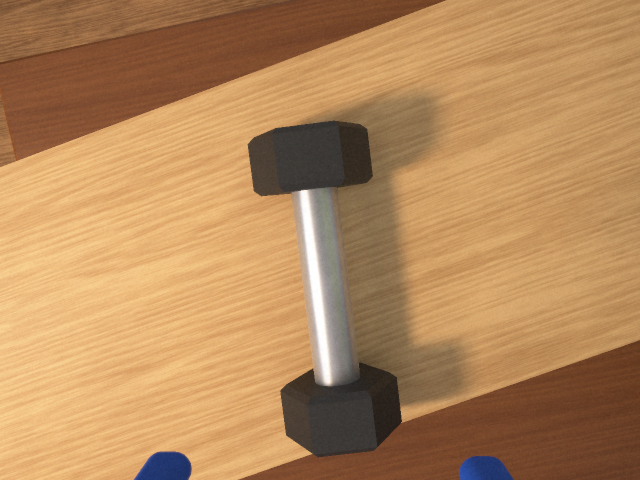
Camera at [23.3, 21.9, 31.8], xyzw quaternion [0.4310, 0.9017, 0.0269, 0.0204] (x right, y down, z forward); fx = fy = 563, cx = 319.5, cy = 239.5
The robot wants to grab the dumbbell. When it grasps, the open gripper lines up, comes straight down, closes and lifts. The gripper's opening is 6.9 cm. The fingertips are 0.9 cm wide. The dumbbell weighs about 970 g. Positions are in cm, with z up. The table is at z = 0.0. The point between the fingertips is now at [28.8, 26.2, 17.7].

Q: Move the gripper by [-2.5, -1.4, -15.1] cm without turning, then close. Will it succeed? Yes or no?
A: Yes
